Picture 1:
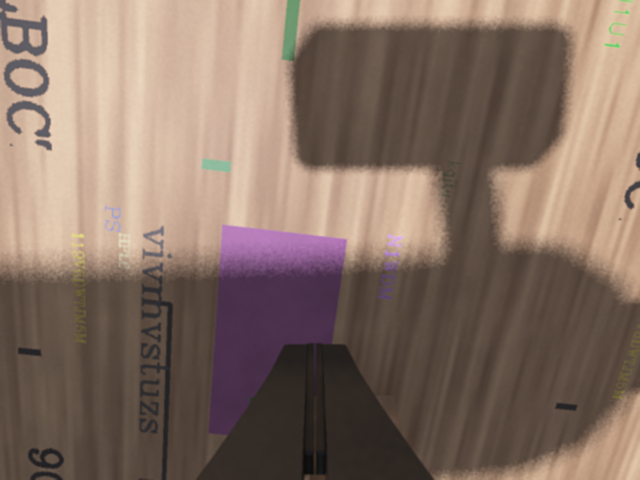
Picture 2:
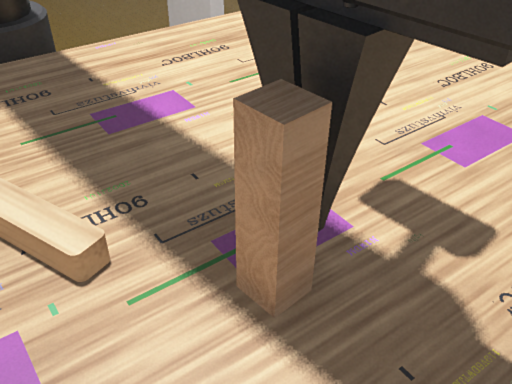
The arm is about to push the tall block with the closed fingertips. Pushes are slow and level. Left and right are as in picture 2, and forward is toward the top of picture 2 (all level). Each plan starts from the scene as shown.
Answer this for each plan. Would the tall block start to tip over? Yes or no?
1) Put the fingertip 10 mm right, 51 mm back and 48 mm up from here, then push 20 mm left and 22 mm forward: Yes
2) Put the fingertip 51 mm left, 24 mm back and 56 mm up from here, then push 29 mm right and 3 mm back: Yes
